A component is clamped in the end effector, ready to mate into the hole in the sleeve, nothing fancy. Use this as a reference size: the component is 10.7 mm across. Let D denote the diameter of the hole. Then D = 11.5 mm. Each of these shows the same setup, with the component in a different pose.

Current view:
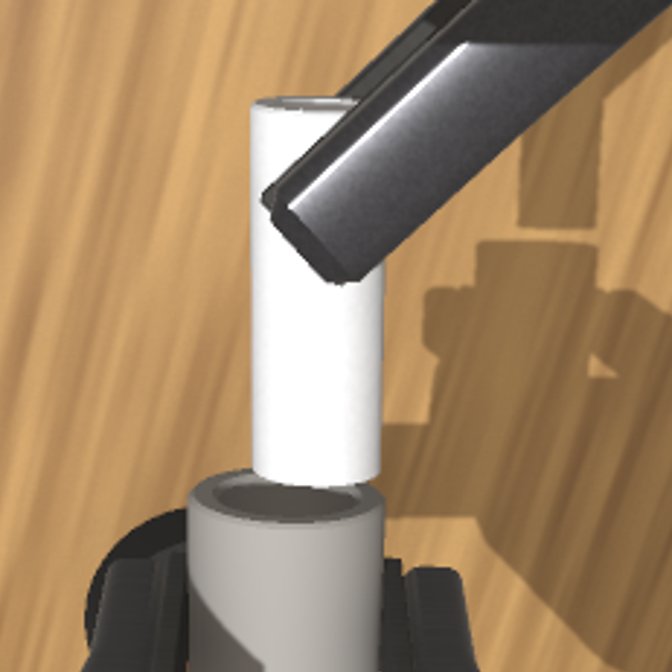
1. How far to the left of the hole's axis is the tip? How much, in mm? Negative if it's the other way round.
-2.4
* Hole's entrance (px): (287, 493)
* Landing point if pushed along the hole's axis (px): (316, 495)
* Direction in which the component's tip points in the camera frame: [-0.04, 0.90, 0.43]

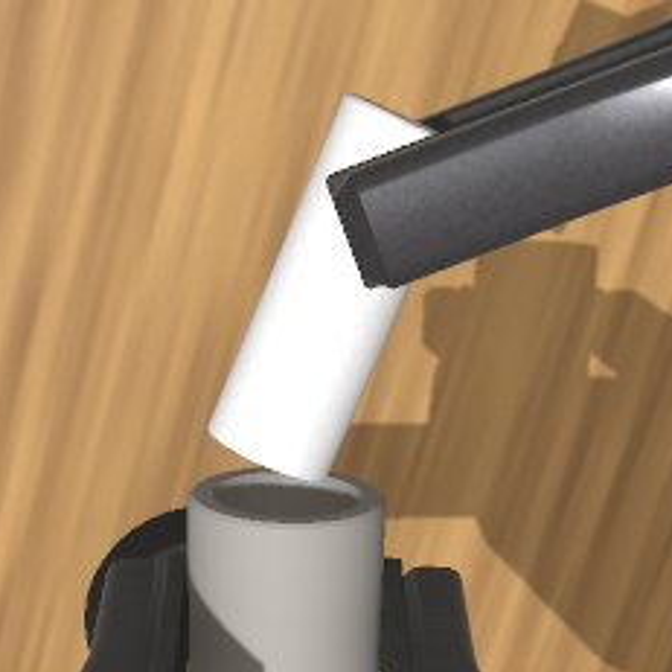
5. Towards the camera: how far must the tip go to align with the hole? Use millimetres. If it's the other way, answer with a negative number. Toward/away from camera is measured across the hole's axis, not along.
0.8
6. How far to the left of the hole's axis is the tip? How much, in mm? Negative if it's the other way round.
1.7
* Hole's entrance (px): (287, 493)
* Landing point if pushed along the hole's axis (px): (267, 490)
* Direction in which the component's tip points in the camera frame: [-0.41, 0.85, 0.32]

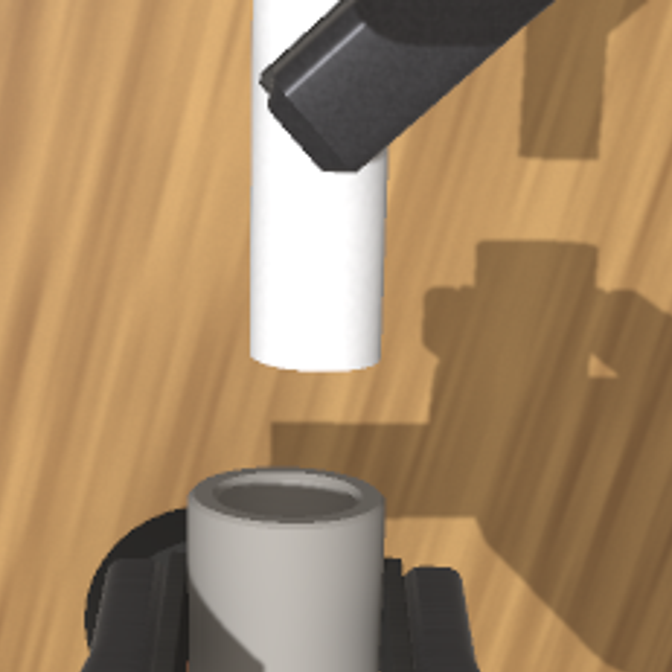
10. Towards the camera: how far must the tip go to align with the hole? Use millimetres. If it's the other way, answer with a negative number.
0.3
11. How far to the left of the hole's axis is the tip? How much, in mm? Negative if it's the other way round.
-2.1
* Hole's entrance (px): (287, 493)
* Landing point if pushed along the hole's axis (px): (312, 493)
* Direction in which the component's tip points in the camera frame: [-0.05, 0.90, 0.43]

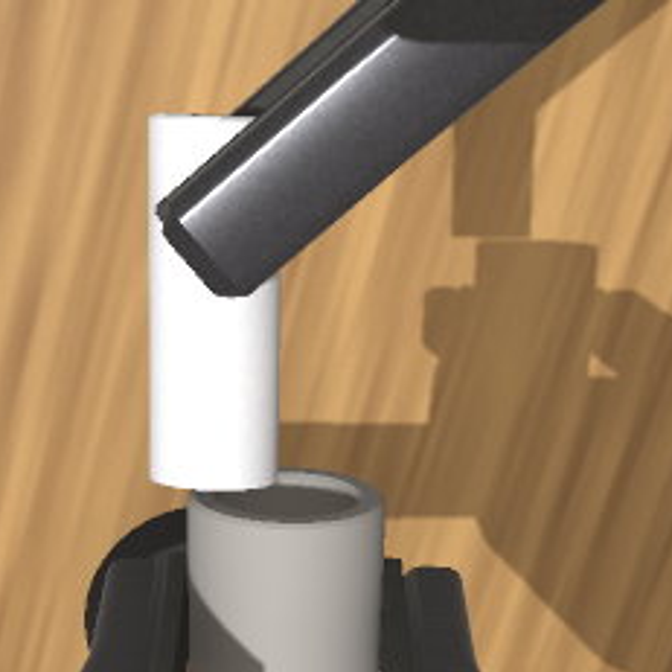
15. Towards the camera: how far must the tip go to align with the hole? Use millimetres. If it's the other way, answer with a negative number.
1.6
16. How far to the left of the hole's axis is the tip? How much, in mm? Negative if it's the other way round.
6.2
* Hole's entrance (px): (287, 493)
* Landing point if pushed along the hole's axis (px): (213, 486)
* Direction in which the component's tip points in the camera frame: [-0.05, 0.94, 0.33]

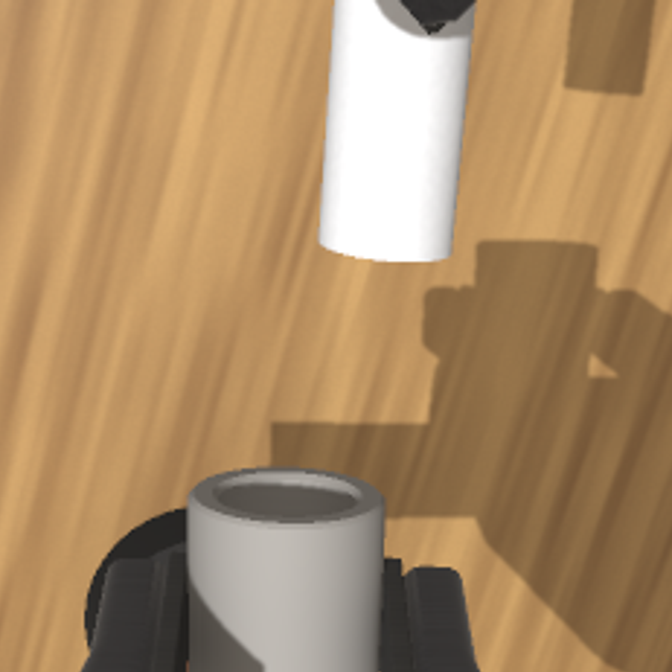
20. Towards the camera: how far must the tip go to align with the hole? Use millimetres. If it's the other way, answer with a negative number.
0.5
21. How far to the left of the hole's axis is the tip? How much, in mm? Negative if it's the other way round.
-7.4
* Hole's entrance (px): (287, 493)
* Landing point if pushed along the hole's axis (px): (376, 495)
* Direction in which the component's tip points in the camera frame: [-0.10, 0.89, 0.45]

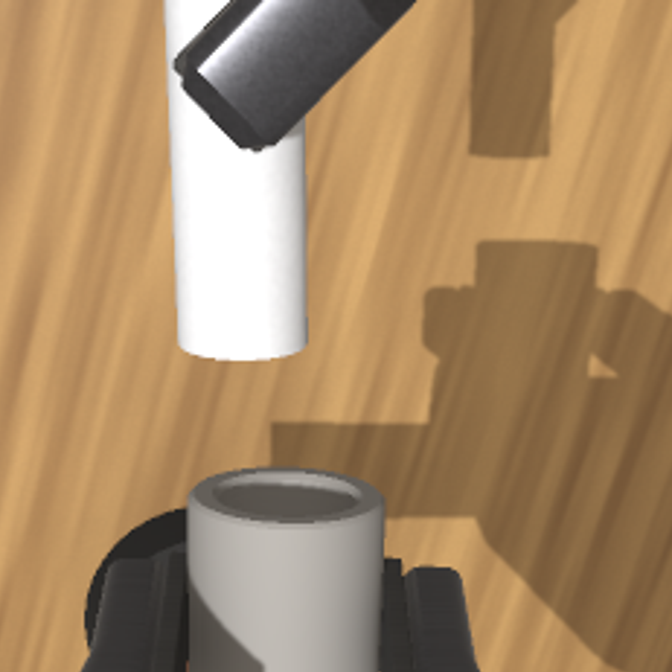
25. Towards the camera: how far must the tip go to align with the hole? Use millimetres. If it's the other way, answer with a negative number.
3.8
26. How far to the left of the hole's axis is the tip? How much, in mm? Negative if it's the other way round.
3.8
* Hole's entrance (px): (287, 493)
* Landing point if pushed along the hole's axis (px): (242, 479)
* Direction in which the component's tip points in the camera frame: [-0.02, 0.88, 0.47]
